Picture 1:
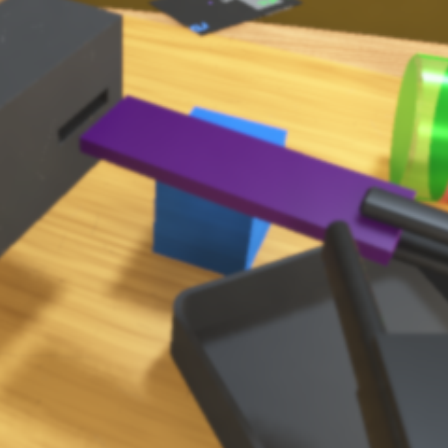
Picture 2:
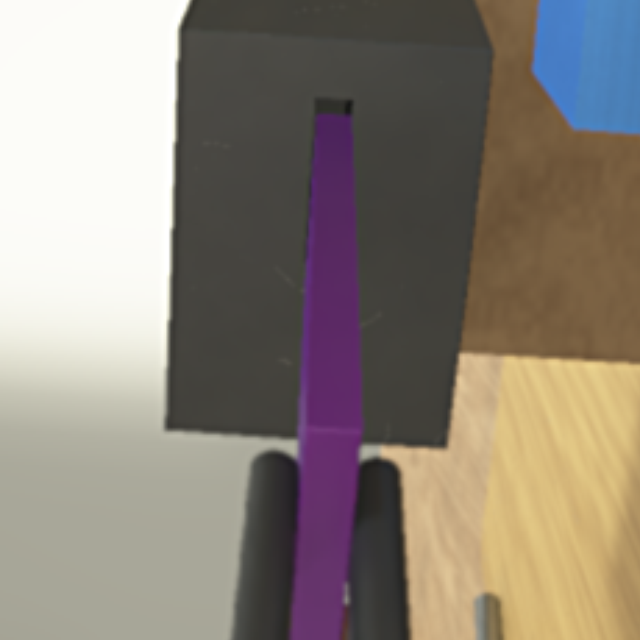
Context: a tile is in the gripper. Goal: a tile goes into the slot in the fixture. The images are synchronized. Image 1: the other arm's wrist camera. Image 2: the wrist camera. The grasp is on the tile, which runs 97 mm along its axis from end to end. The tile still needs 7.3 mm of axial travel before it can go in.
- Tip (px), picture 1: [104, 122]
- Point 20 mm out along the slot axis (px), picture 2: [328, 230]
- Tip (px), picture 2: [328, 198]
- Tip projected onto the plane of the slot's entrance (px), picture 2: [328, 182]
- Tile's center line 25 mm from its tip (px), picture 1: [173, 146]
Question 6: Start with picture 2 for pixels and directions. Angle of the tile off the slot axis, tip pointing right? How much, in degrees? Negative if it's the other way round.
0
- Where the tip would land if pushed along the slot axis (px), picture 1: [84, 115]
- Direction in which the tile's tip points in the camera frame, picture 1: [-0.85, -0.29, 0.44]
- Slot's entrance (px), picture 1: [84, 115]
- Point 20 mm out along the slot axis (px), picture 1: [138, 134]
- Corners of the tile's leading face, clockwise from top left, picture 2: [316, 113], [351, 115], [338, 281], [305, 278]
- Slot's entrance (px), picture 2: [328, 183]
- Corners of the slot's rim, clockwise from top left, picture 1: [58, 130], [108, 87], [108, 102], [59, 145]
